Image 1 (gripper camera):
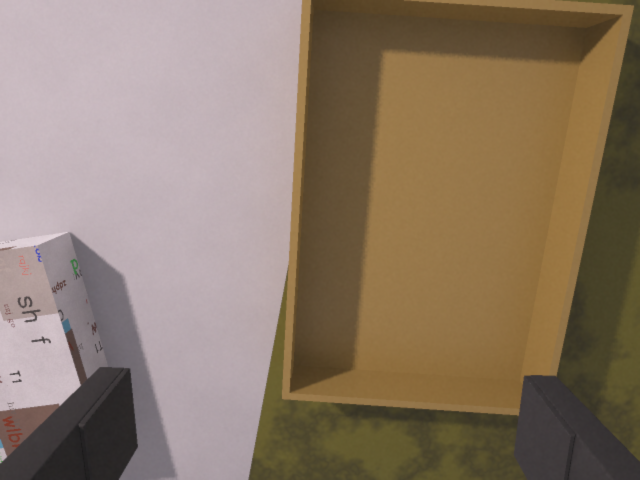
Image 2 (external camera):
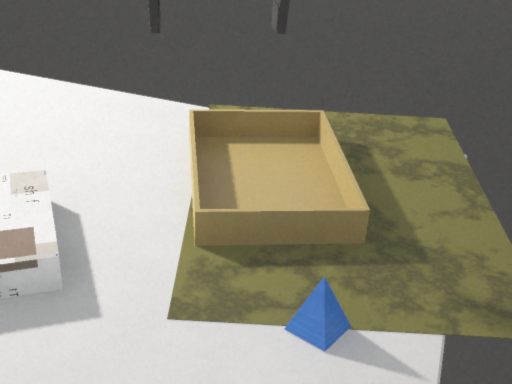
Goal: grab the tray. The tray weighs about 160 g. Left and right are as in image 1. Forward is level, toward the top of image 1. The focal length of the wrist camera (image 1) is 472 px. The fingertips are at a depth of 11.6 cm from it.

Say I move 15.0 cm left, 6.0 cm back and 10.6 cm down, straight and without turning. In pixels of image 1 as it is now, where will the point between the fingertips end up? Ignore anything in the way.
(26, 387)

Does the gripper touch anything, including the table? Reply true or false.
false

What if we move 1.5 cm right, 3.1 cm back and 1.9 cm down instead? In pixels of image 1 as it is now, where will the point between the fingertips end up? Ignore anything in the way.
(375, 464)

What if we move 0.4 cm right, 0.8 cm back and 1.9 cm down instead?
(341, 397)
